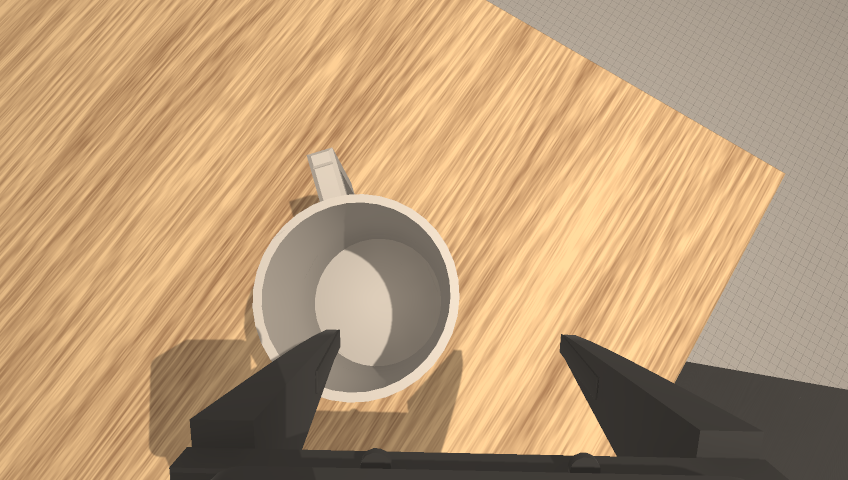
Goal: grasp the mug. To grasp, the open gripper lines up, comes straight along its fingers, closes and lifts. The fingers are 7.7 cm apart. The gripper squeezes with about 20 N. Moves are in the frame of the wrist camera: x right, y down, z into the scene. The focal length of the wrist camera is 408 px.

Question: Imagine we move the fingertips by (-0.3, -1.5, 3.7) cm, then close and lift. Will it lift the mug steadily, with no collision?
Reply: Yes

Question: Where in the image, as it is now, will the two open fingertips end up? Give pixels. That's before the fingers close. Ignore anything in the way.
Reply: (351, 283) and (526, 287)
